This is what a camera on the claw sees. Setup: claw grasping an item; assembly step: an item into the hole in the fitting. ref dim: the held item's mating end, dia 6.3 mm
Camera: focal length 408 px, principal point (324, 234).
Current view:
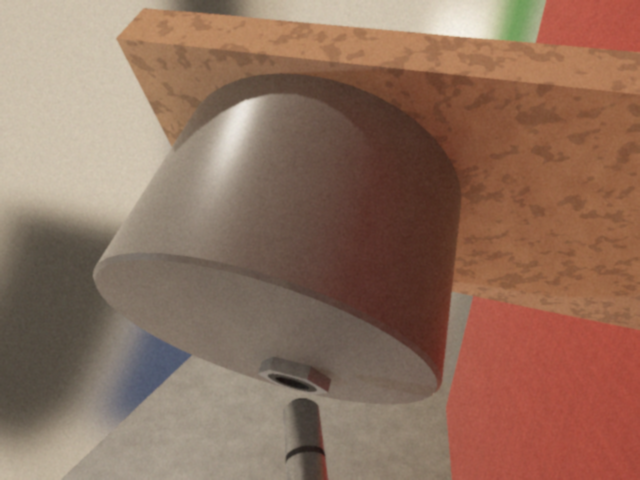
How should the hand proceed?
Tilt the item's rear end 18° left and 27° away from the camera, pivoting on its tip. Shift the item 3 mm left and 5 mm away from the camera. Then guide it straight in.
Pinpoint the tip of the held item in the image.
(300, 405)
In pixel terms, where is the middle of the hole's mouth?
(292, 383)
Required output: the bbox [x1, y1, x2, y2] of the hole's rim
[275, 376, 309, 389]
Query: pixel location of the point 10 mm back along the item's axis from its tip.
(305, 462)
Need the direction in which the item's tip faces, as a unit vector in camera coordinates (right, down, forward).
[-0.13, -0.56, 0.81]
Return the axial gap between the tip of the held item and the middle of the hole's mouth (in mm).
4 mm
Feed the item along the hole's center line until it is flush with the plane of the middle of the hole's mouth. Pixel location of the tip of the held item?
(307, 381)
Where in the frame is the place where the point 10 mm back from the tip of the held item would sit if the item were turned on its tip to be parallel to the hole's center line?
(283, 467)
